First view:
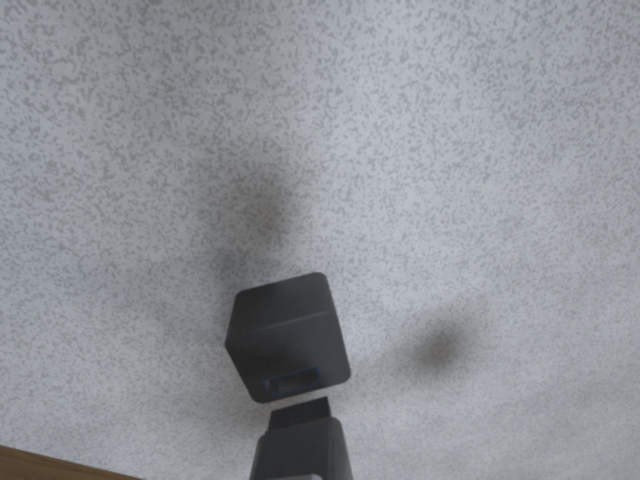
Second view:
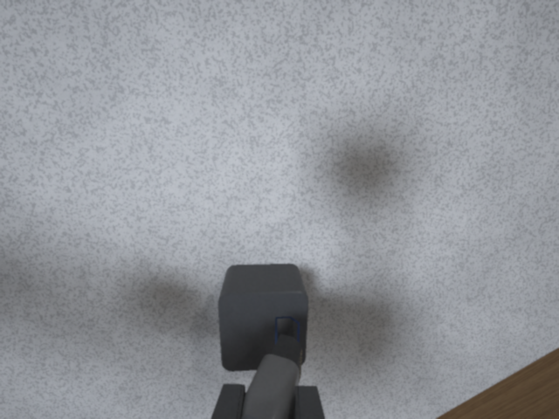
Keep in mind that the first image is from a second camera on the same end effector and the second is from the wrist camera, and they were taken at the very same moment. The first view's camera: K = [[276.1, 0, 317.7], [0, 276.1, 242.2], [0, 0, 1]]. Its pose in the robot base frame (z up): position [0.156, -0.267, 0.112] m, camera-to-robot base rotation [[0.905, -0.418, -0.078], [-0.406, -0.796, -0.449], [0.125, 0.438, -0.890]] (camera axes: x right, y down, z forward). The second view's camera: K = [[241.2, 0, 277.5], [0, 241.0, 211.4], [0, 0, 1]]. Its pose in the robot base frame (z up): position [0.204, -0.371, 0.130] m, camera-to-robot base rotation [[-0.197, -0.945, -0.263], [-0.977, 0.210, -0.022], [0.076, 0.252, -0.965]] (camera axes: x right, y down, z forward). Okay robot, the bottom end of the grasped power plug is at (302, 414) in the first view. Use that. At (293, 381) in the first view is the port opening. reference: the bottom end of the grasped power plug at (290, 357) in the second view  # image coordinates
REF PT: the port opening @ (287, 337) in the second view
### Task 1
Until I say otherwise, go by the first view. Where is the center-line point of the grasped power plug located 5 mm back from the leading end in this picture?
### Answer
(302, 423)

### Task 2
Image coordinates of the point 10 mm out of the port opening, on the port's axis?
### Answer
(294, 403)

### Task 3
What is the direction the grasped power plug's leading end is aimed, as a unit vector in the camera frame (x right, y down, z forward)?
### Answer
[-0.05, -0.05, 1.00]

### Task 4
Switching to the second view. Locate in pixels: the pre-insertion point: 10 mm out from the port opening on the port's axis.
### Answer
(289, 353)

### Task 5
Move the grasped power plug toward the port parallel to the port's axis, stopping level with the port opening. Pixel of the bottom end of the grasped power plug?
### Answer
(287, 332)

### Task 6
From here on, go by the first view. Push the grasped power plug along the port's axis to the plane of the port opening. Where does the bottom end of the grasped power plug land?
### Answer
(299, 379)

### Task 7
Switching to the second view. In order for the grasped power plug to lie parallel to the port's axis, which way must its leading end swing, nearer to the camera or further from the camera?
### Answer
Nearer

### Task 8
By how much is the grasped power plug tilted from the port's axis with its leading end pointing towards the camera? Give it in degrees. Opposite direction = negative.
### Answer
-4

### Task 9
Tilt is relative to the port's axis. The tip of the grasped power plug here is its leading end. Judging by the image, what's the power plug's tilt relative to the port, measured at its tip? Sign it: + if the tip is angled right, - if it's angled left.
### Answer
23°

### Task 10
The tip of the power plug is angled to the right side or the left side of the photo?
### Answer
It is angled to the right side.

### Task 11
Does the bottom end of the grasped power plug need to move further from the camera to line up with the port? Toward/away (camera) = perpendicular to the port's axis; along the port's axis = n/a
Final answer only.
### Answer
Yes
